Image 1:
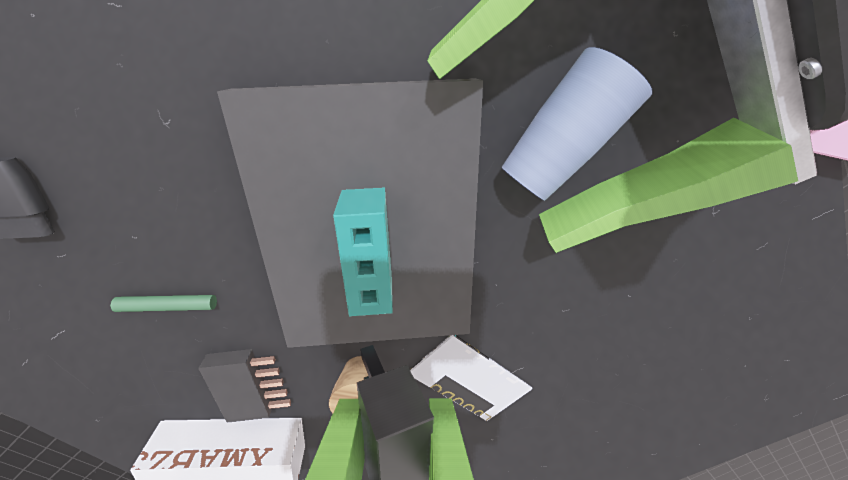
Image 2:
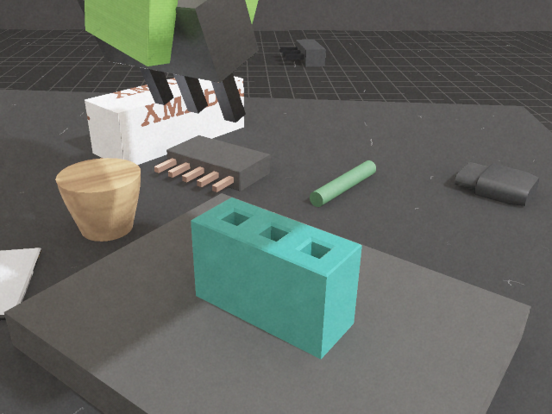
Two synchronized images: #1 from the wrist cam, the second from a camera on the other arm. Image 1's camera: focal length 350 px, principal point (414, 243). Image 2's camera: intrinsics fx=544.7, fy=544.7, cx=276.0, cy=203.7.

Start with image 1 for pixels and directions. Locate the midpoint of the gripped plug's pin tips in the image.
(369, 379)
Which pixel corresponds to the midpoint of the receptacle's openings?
(365, 268)
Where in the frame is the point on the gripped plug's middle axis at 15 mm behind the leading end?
(386, 423)
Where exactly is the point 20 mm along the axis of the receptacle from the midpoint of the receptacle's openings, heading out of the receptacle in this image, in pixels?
(361, 306)
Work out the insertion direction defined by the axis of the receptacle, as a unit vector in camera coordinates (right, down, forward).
[-0.07, -0.47, 0.88]
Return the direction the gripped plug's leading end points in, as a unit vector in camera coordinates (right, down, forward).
[-0.40, -0.47, 0.79]
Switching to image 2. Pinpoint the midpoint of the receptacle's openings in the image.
(273, 231)
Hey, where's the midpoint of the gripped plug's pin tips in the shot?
(198, 108)
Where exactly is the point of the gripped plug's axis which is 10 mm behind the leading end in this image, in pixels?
(184, 71)
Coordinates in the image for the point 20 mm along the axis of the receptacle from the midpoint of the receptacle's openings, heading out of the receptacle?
(274, 154)
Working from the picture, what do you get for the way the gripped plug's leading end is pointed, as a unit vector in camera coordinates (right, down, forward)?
[0.22, 0.72, 0.65]
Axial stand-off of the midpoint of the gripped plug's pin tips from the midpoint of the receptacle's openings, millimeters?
26.3 mm
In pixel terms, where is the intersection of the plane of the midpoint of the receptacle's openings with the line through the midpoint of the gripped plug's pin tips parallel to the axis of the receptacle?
(203, 204)
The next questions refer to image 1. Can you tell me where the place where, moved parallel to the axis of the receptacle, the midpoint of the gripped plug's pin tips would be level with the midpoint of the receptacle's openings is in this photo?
(372, 321)
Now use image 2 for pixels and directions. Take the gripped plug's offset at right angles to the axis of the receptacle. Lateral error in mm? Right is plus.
-17.5 mm
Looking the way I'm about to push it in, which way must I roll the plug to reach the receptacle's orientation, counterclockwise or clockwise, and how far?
Counterclockwise, 2°.
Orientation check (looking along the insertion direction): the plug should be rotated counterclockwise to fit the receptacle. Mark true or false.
True
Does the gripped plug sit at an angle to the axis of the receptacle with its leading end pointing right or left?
Right
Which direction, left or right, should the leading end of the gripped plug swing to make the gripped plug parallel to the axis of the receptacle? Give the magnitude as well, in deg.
15° left
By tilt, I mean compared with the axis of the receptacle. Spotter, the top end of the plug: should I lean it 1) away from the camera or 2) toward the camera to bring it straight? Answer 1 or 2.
1
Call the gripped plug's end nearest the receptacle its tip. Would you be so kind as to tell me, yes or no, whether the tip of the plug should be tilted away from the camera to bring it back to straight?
No
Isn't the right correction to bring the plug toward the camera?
Yes
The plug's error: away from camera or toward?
Away from the camera.
